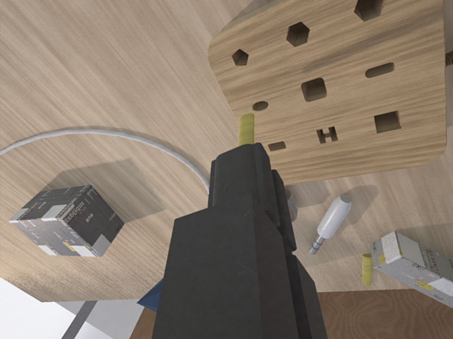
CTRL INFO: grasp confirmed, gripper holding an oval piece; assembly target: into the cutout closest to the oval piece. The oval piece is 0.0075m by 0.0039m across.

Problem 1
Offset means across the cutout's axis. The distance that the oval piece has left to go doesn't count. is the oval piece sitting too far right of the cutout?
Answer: no

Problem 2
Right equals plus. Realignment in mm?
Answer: 4.3 mm

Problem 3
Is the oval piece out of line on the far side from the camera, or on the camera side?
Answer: On the camera side, 1.0 mm.

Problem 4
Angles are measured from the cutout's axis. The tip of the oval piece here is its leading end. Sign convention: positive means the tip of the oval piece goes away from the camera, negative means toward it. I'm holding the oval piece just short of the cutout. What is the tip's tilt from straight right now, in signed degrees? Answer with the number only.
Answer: -9

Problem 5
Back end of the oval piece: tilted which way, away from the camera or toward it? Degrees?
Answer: Away from the camera, 9°

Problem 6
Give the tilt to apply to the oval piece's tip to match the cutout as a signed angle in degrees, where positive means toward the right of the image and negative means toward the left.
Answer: +14°

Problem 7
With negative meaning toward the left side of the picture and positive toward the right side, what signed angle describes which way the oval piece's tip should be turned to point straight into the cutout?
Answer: +14°

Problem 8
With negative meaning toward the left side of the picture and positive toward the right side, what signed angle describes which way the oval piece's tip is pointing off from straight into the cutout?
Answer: -14°
